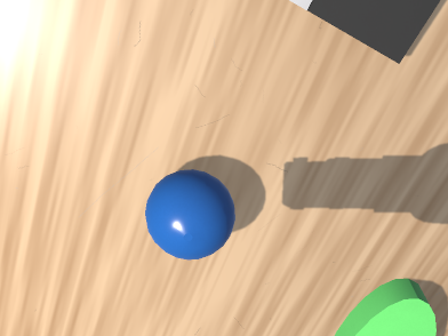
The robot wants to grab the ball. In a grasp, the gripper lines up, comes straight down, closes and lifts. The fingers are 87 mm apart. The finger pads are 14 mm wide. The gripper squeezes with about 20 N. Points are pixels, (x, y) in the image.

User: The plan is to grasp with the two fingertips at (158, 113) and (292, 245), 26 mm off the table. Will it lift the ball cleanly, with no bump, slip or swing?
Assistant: No.
